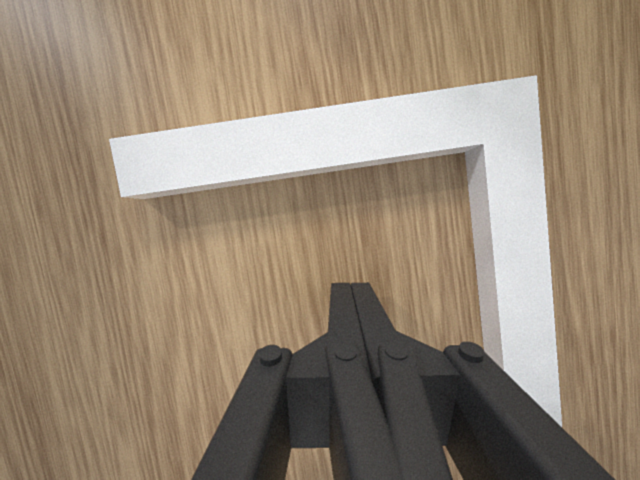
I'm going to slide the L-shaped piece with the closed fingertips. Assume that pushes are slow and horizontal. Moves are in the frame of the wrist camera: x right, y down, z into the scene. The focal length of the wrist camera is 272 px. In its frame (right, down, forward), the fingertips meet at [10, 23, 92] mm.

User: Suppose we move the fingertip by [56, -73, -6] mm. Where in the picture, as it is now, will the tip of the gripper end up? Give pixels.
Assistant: [528, 81]

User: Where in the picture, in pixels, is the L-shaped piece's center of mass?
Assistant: [416, 223]

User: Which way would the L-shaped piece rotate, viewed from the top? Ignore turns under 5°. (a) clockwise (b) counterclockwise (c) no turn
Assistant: c
